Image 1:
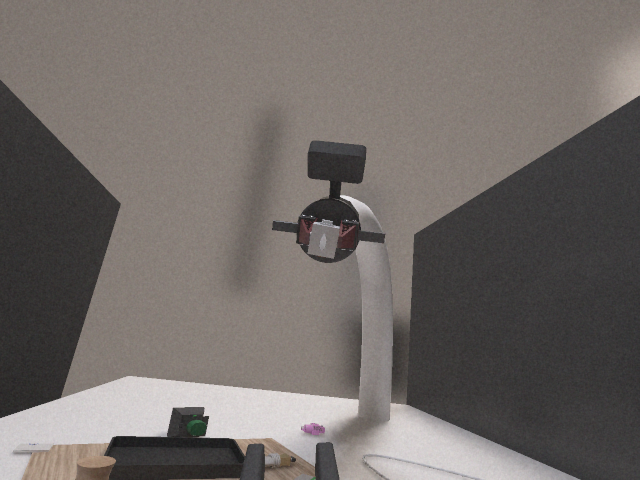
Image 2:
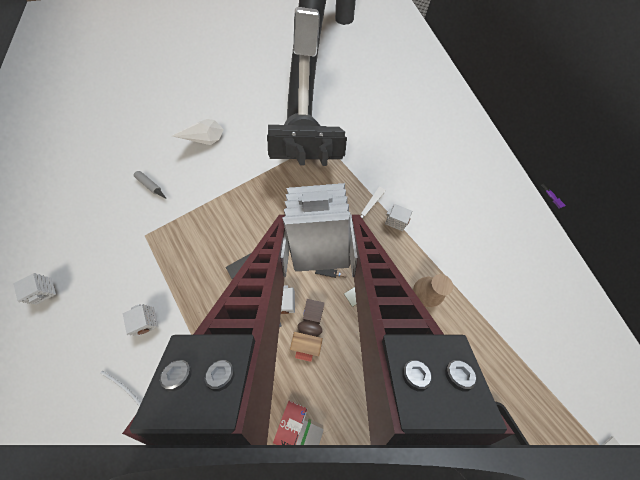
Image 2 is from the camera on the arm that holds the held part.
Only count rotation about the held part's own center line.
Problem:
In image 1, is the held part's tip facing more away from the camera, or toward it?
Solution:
toward
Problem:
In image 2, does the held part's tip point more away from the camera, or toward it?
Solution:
away
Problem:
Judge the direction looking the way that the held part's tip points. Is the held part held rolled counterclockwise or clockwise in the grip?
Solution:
counterclockwise
